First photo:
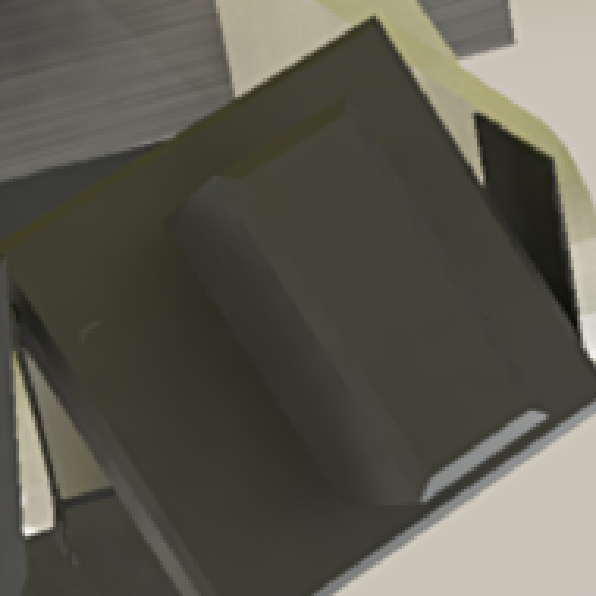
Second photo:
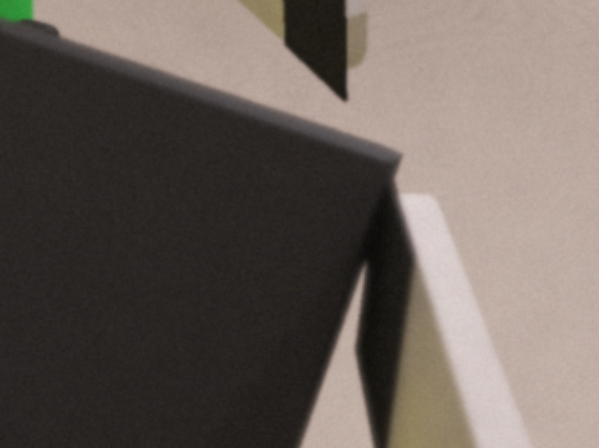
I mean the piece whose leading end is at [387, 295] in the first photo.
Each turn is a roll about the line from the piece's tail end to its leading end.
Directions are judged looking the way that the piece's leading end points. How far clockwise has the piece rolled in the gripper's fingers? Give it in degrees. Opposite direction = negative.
+16

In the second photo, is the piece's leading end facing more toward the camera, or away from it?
away

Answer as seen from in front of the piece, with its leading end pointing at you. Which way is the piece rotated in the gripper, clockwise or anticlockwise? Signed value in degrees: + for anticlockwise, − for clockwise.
+16

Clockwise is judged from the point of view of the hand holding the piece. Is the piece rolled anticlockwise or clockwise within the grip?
clockwise

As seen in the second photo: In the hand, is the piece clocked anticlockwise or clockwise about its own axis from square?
clockwise
